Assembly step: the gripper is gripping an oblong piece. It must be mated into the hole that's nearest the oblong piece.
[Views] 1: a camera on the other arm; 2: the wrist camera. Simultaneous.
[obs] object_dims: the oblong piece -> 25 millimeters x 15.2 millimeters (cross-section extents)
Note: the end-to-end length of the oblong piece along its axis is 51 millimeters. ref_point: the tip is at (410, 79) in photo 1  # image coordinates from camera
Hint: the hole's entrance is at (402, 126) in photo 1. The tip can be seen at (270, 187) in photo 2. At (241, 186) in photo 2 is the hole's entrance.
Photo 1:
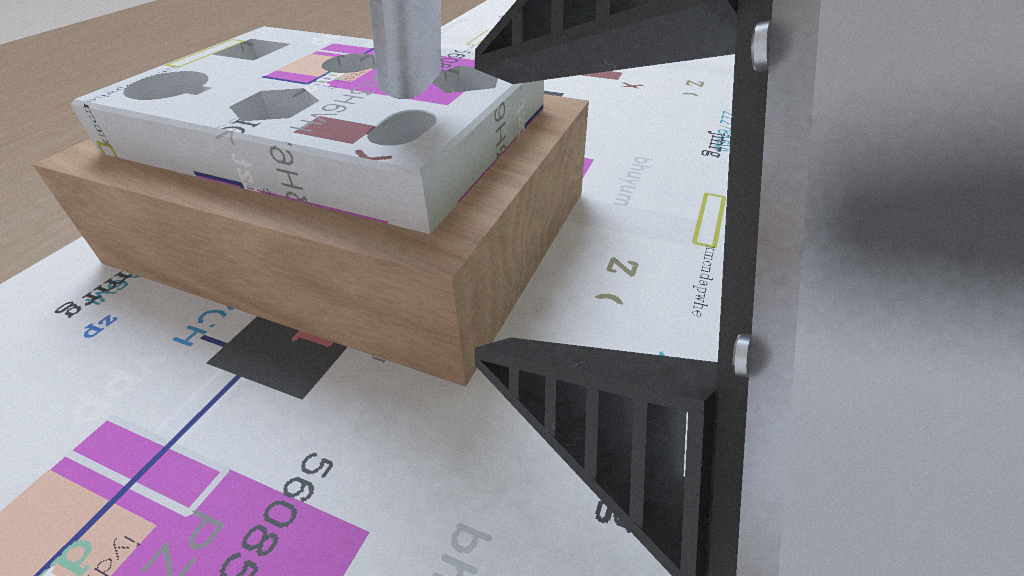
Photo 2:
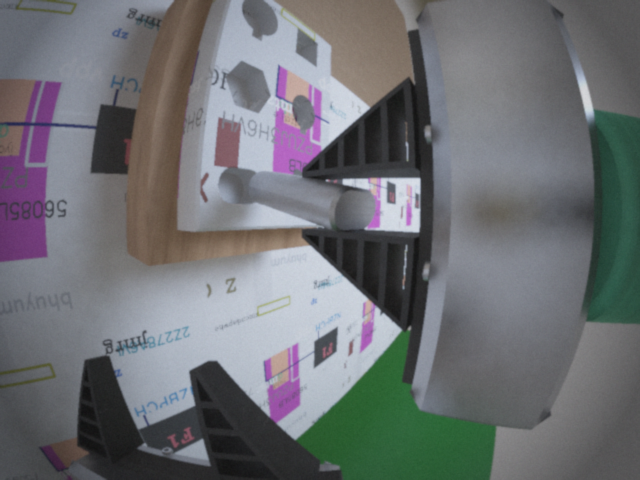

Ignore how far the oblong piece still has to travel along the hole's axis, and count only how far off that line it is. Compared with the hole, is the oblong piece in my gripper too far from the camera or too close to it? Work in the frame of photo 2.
It's too far from the camera.

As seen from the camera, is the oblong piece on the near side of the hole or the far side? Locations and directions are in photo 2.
far
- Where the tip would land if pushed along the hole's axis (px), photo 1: (415, 118)
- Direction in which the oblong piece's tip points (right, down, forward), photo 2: [-0.70, -0.29, 0.65]
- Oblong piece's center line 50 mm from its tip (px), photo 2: (354, 210)
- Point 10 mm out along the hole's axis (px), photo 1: (397, 96)
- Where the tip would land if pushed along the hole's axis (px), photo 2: (252, 189)

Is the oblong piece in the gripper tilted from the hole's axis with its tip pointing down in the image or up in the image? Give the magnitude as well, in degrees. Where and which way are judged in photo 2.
Up, 10.7°

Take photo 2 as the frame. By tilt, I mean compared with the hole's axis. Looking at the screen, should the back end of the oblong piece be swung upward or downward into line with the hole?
upward

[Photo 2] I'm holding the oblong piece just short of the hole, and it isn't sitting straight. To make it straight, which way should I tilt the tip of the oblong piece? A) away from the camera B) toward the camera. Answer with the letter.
B

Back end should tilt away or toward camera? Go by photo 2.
away
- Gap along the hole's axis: 13.3 mm
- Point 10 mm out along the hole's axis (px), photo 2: (254, 184)
